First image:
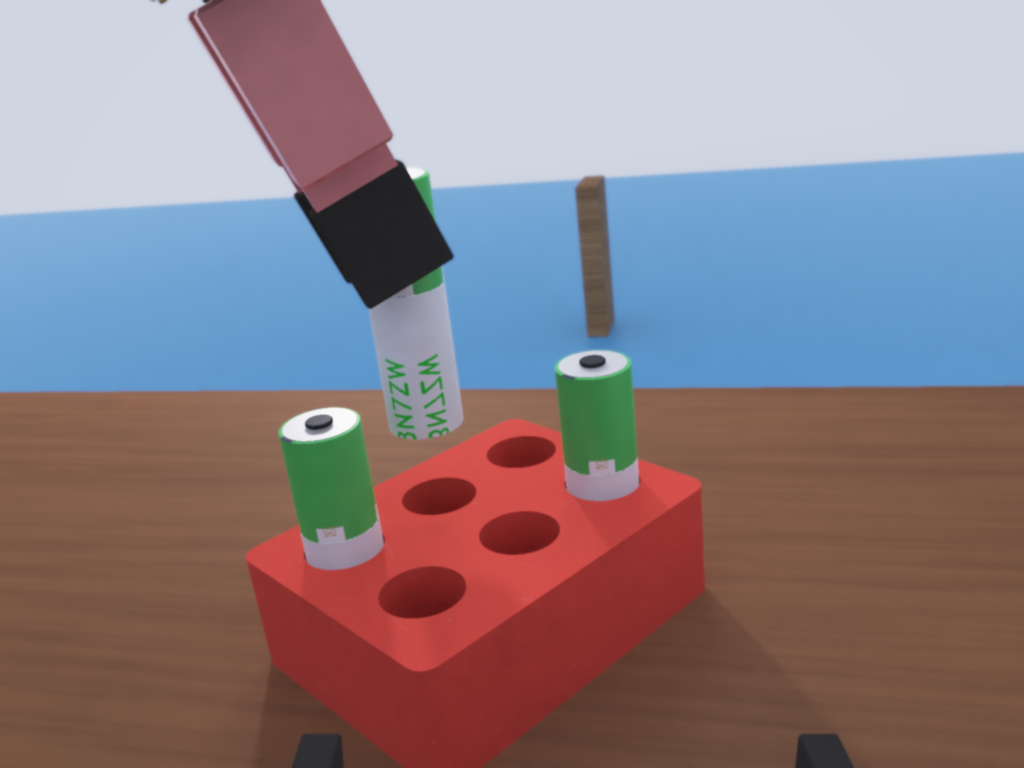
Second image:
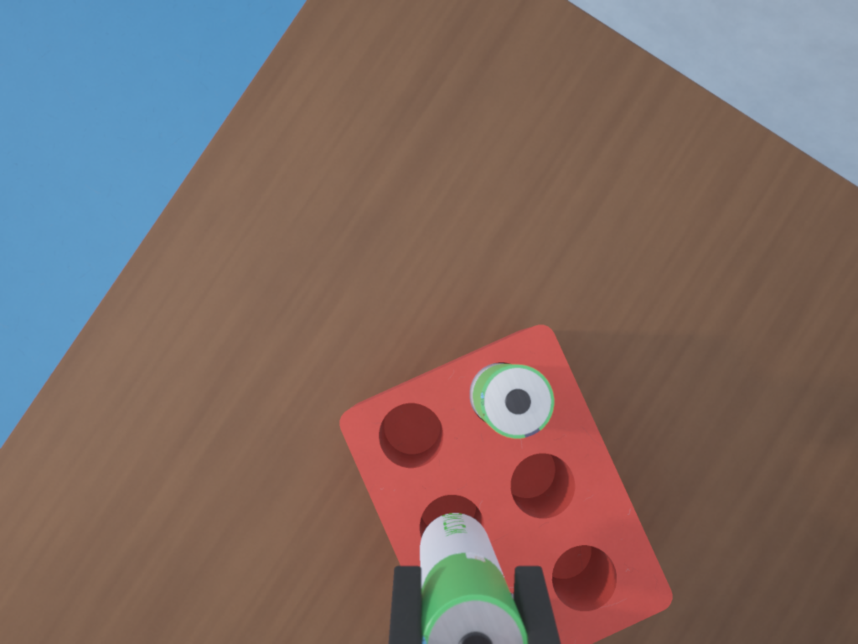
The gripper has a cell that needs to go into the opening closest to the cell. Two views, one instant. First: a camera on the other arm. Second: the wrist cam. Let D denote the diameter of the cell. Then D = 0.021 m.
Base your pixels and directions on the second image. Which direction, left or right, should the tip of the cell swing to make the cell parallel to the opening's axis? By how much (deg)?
0°
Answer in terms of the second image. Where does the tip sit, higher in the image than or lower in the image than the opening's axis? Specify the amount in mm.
Lower, 0.3 mm
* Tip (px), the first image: (426, 423)
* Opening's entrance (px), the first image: (439, 495)
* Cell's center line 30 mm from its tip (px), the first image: (411, 324)
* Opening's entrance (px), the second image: (451, 527)
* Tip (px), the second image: (455, 548)
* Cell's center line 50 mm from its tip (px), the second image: (467, 611)
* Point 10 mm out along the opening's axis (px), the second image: (453, 535)
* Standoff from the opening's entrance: 23.3 mm
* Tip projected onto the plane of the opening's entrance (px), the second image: (451, 528)
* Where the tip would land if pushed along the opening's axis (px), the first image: (437, 495)
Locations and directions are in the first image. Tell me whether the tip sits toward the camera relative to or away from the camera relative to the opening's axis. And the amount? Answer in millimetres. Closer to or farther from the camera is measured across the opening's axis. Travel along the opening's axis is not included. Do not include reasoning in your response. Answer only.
Away, 0.1 mm
